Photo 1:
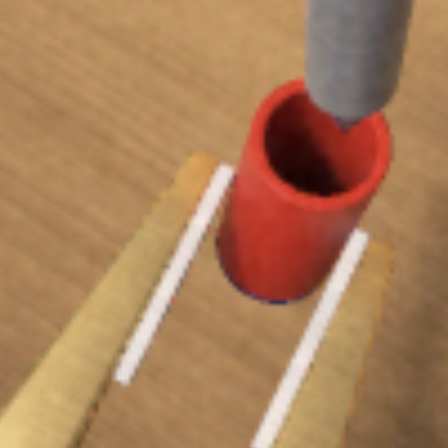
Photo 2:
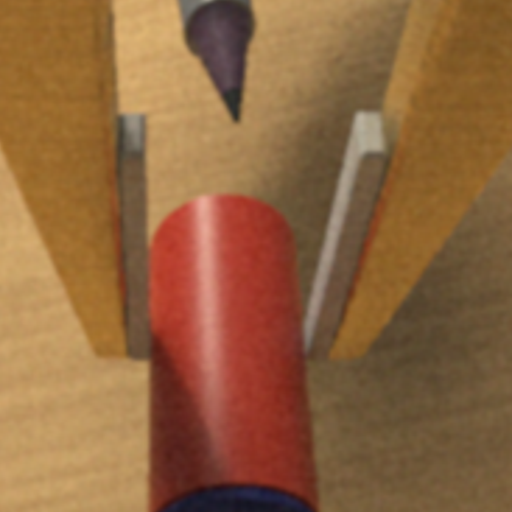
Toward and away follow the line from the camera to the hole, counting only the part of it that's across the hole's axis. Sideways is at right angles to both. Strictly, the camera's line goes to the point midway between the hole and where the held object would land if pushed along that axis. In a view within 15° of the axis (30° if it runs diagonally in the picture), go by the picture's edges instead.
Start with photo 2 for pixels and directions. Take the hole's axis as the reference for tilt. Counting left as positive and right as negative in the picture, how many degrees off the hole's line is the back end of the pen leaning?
6°

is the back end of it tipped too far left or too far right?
left

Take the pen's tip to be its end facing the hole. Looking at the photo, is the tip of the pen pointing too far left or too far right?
It's pointing too far right.

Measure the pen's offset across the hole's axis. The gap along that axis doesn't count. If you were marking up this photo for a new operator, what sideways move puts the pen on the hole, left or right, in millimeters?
Left, 2.8 mm

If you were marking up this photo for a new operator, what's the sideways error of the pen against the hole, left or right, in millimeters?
Right, 2.8 mm

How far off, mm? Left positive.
-2.8 mm

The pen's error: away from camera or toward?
Toward the camera.

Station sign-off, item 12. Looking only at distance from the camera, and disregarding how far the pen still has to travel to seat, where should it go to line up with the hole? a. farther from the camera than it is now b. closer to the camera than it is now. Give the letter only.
a

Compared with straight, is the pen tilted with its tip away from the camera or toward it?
It's tilted with its tip away from the camera.

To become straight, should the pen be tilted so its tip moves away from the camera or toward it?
It should be tilted so its tip moves toward the camera.

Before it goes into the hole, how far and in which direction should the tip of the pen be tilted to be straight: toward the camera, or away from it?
6° toward the camera
